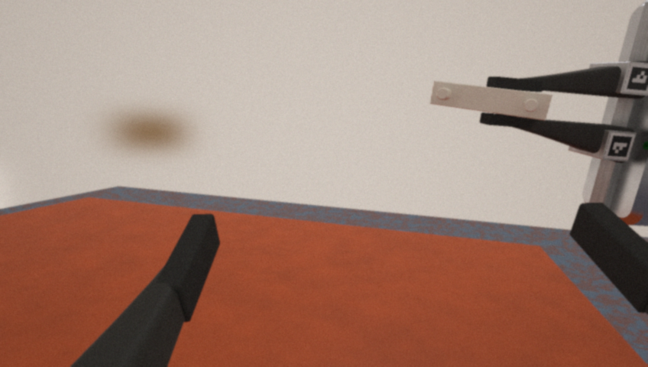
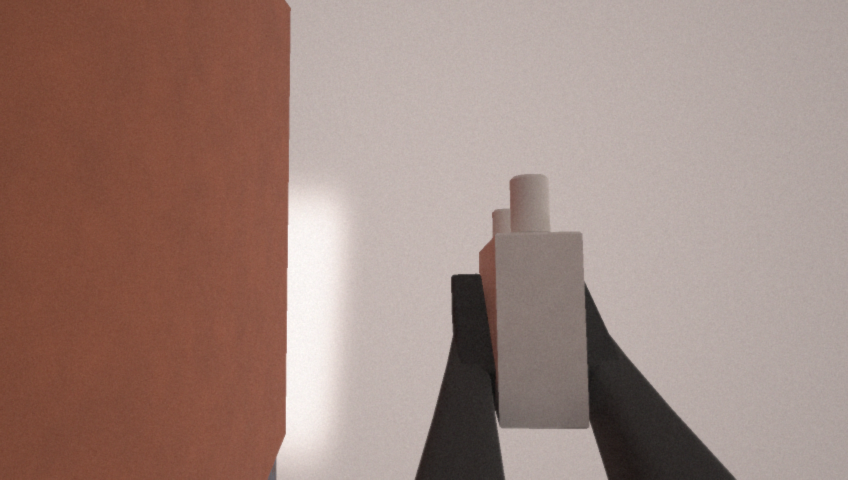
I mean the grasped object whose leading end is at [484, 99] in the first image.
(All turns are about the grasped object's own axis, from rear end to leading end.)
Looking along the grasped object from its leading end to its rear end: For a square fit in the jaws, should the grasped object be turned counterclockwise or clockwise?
counterclockwise
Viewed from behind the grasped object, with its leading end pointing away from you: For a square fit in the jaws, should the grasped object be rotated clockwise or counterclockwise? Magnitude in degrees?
clockwise, 2°
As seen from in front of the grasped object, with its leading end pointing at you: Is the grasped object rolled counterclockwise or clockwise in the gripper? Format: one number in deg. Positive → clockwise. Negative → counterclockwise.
2
